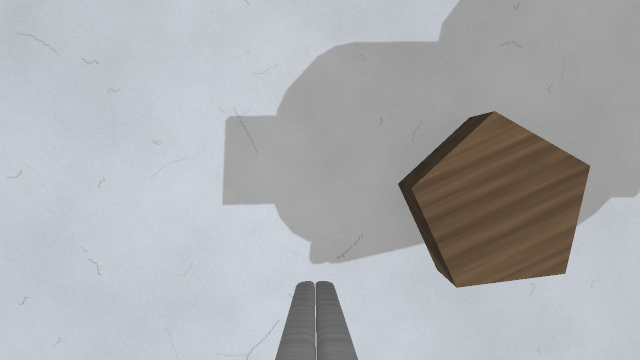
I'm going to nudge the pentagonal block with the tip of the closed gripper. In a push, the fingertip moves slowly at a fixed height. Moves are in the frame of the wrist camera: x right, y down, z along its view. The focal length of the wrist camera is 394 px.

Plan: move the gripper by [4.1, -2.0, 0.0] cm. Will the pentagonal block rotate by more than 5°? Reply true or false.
false

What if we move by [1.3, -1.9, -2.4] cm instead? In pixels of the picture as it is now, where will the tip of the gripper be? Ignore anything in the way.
[368, 238]

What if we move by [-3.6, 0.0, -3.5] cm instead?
[144, 333]
